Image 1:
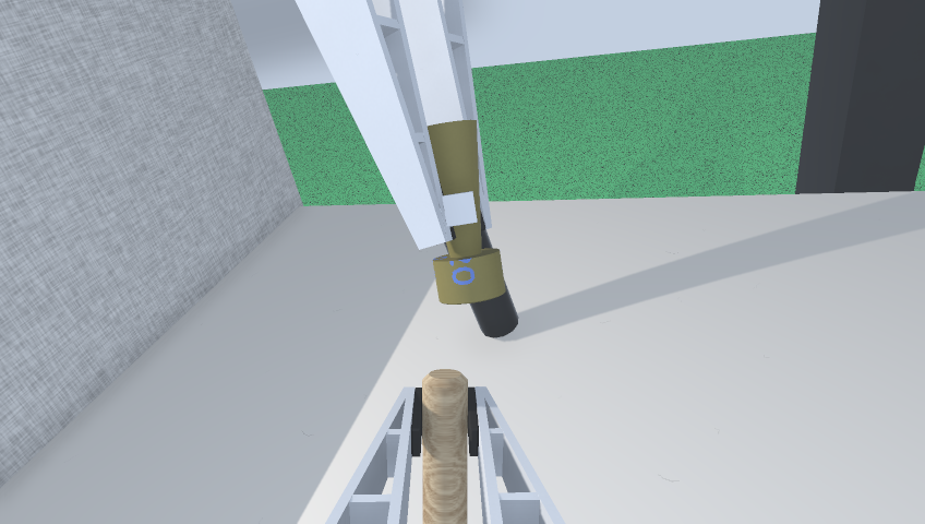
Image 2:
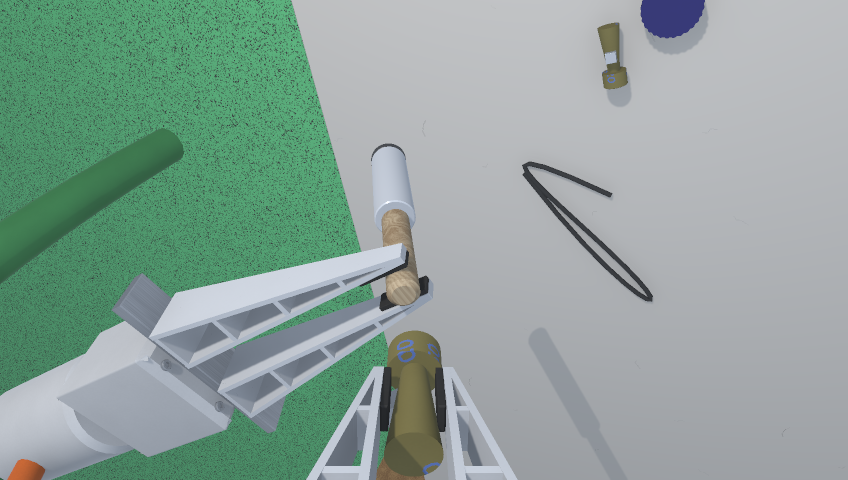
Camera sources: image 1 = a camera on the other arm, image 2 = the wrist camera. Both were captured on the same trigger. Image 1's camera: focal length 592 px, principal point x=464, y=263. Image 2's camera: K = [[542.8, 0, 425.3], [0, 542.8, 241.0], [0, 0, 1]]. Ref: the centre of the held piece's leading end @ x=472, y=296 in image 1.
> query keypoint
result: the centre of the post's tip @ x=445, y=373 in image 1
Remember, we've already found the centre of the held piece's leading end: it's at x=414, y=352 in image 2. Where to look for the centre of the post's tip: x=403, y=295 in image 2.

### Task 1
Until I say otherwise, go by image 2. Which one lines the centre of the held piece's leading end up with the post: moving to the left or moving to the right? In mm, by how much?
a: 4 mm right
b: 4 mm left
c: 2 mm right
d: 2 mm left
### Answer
d
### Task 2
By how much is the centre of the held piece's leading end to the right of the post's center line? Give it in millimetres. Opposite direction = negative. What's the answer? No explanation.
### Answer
2
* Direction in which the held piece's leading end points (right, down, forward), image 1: [0.15, 0.98, 0.13]
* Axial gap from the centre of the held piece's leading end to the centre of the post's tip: 24 mm
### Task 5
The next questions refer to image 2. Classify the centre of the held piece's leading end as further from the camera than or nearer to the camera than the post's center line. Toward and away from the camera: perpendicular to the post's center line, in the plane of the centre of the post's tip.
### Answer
Further
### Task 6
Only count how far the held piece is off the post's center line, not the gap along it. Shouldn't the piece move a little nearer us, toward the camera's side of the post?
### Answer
Yes
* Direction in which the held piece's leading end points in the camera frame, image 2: [-0.01, -0.42, 0.91]
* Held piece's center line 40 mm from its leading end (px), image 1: x=450, y=156
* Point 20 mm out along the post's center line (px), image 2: x=407, y=329
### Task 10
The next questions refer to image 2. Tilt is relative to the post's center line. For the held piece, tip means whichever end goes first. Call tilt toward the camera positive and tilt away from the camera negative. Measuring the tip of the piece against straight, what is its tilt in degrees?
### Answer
-7.9°
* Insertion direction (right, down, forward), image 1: [0.00, 0.99, 0.12]
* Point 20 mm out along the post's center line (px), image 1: x=445, y=307
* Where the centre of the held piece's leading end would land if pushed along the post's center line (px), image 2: x=409, y=310
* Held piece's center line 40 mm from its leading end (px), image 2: x=413, y=432
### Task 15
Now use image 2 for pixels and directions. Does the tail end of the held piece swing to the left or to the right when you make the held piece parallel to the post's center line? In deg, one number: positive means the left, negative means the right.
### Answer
-4.5
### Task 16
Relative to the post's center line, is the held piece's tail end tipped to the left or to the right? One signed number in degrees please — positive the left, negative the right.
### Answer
4.5
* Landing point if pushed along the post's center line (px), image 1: x=472, y=375
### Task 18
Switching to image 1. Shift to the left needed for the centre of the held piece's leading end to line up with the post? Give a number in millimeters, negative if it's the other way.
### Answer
8
